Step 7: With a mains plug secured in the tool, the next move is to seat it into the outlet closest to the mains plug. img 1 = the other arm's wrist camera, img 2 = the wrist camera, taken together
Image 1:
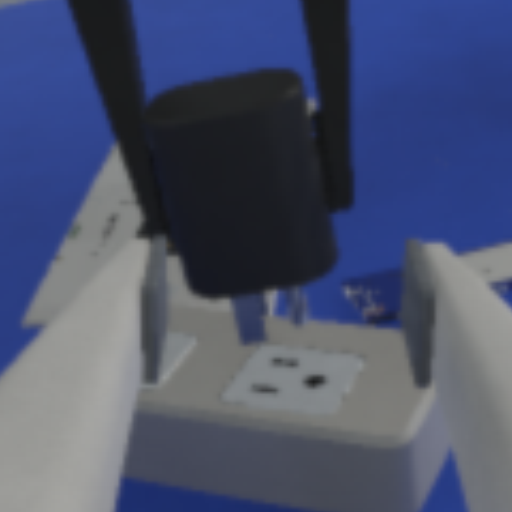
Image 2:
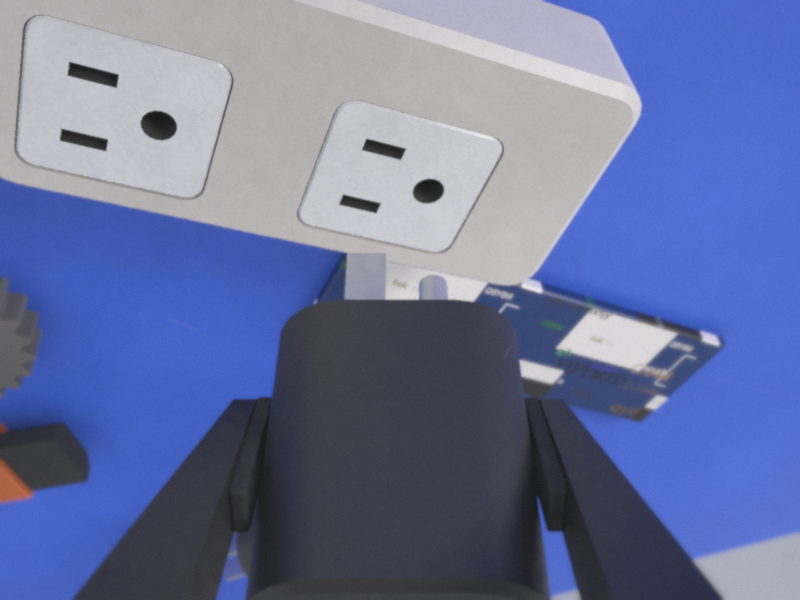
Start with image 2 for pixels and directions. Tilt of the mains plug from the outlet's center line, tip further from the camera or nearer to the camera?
further
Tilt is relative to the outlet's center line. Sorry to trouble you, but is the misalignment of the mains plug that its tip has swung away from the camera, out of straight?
Yes
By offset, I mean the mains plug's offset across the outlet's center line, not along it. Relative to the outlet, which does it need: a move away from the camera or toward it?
toward
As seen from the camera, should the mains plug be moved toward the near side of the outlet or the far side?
near
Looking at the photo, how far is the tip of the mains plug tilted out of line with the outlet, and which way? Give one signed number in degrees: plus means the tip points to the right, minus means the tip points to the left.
5.3°
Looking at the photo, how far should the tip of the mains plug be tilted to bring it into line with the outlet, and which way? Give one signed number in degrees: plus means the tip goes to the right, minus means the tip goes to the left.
-5.3°
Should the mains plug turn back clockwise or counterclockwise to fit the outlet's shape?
clockwise
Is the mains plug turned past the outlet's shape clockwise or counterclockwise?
counterclockwise
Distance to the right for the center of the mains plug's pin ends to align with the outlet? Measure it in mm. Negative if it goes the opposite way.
2.5
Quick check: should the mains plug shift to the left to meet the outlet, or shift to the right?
It should shift to the right.
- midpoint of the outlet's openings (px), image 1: (293, 378)
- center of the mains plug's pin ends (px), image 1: (277, 326)
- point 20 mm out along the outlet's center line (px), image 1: (284, 310)
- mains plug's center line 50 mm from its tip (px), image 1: (231, 136)
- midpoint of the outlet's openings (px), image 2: (398, 183)
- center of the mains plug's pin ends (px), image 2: (398, 282)
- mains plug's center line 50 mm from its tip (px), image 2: (398, 554)
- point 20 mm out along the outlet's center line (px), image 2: (410, 260)
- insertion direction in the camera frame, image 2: [-0.10, -0.73, 0.68]
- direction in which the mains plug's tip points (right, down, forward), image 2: [0.00, -0.71, 0.70]
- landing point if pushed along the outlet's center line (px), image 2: (388, 209)
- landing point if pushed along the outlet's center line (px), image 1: (285, 391)
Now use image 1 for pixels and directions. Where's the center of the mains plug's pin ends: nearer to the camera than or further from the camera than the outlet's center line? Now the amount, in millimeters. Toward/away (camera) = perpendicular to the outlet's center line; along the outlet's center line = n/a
nearer, 5.7 mm
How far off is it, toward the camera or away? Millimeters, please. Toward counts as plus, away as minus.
+5.7 mm
